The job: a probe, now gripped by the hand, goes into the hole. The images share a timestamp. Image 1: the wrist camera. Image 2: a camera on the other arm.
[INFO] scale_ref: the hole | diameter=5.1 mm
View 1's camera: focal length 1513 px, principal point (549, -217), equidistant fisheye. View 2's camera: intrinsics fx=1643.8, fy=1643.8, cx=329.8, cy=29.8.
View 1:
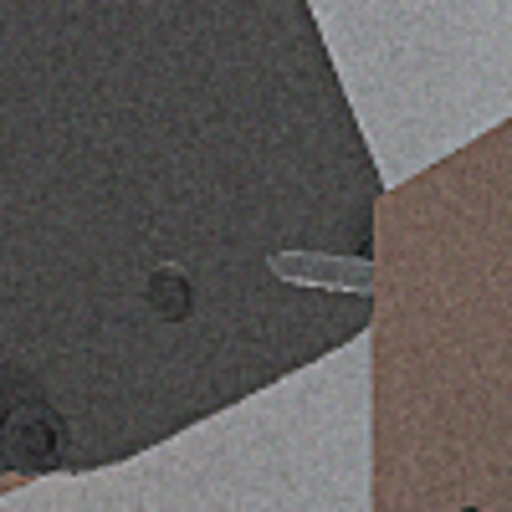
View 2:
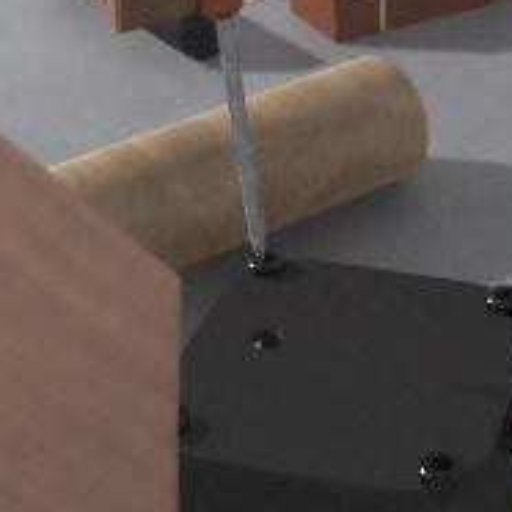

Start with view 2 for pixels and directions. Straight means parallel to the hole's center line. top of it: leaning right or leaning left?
left
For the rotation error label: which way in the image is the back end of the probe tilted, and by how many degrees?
Left, 5.9°
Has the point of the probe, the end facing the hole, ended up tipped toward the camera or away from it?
Toward the camera
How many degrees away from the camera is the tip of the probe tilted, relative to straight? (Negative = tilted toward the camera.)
-14.0°
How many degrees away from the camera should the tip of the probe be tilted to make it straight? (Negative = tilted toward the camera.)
14.0°
